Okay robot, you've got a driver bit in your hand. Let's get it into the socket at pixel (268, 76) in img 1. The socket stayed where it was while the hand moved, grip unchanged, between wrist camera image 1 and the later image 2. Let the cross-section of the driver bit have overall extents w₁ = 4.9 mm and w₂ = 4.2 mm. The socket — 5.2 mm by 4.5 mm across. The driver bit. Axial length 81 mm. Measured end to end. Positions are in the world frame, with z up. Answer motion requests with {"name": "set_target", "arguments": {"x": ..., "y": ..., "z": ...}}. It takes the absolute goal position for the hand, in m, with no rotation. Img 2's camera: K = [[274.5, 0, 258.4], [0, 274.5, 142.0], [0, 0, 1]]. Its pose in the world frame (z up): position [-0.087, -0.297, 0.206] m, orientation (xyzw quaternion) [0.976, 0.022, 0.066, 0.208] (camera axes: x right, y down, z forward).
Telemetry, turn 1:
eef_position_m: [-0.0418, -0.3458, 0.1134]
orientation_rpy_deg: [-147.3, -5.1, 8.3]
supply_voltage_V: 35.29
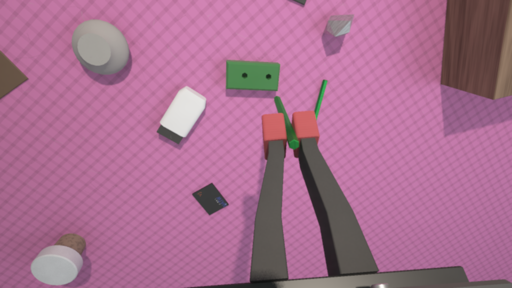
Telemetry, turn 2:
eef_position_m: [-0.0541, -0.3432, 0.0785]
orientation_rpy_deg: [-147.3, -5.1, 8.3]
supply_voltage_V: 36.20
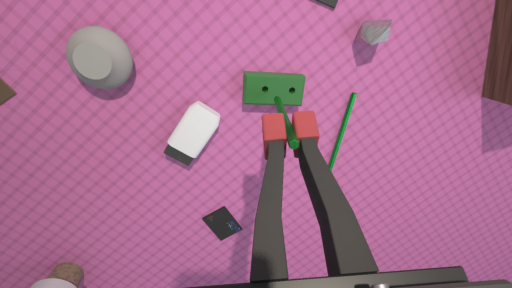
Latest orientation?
[-147.3, -5.1, 8.3]
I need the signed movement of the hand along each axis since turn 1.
[-0.0123, 0.0026, -0.0349]
